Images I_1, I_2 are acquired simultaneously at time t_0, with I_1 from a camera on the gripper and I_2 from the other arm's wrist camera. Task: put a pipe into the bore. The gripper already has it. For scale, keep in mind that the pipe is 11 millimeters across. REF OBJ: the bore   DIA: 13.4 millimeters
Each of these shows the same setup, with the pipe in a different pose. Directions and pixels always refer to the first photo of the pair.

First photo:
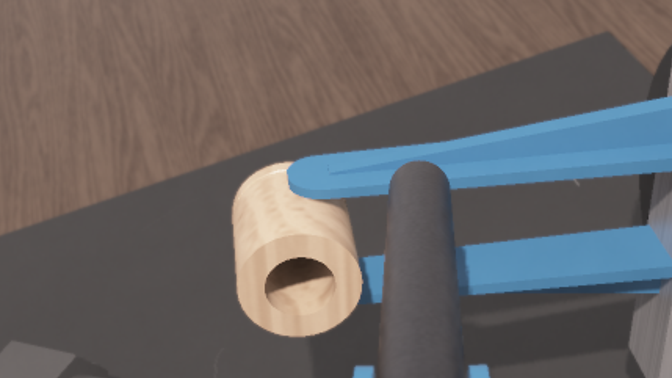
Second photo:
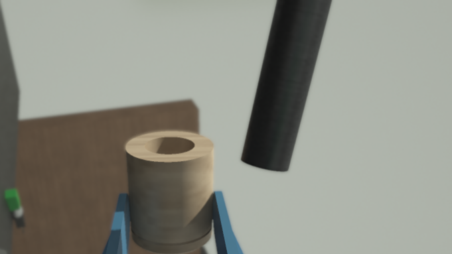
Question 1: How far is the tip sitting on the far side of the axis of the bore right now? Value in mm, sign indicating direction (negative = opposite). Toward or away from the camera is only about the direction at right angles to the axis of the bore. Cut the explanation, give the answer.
-17.4
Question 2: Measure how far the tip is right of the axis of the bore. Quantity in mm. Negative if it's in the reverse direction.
25.1
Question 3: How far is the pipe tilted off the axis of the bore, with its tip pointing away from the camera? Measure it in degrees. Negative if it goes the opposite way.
13
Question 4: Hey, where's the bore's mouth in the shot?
[300, 287]
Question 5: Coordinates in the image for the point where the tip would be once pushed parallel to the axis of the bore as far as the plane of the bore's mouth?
[416, 181]
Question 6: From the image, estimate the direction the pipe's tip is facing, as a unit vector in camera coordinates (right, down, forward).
[-0.02, -0.45, 0.89]

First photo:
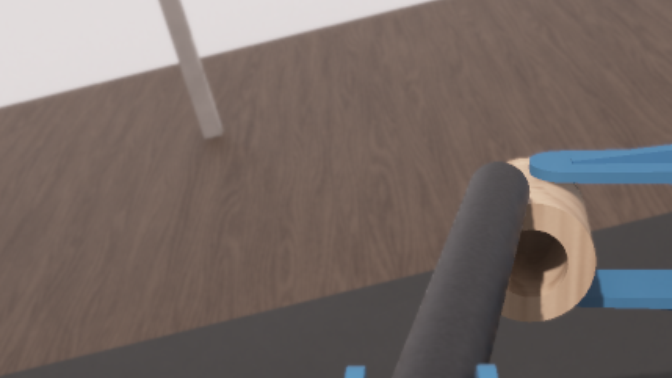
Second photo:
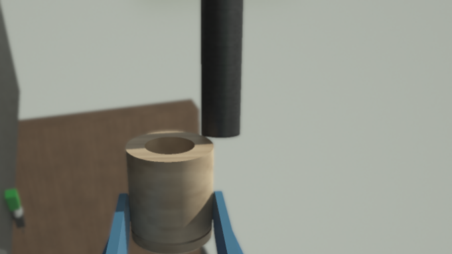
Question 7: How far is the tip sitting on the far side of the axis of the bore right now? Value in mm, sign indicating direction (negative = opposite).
-14.7
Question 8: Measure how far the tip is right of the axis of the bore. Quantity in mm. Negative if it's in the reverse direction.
-5.1
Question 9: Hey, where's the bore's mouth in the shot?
[531, 264]
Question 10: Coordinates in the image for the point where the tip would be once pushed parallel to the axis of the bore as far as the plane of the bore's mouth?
[499, 190]
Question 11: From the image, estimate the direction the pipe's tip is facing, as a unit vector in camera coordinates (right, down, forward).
[0.15, -0.44, 0.88]
